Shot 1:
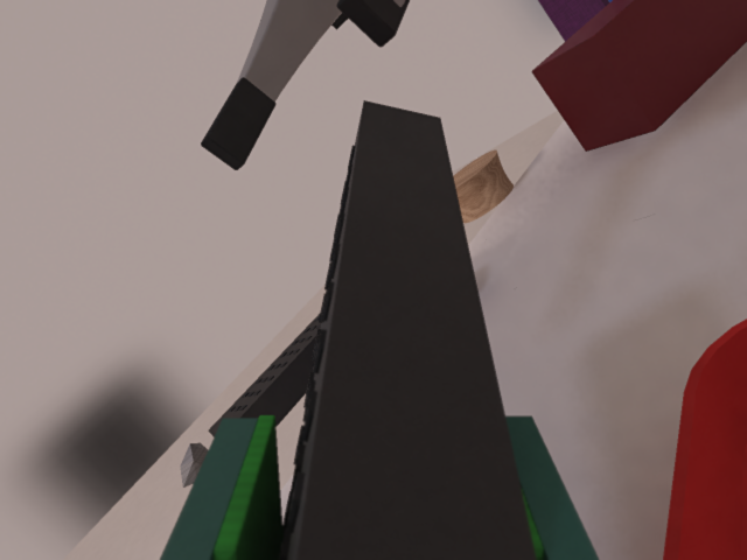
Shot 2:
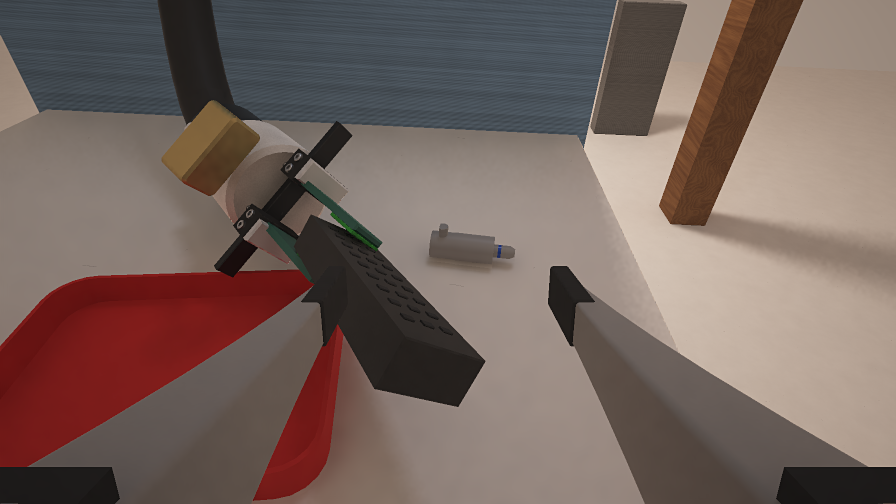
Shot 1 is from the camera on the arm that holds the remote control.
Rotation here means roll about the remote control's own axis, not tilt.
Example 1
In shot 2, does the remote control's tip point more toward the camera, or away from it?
toward

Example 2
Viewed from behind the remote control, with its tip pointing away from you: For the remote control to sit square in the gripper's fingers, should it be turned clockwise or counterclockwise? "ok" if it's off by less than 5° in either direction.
counterclockwise

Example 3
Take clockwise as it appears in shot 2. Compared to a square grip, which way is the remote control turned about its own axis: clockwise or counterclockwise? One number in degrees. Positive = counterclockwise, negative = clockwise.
13
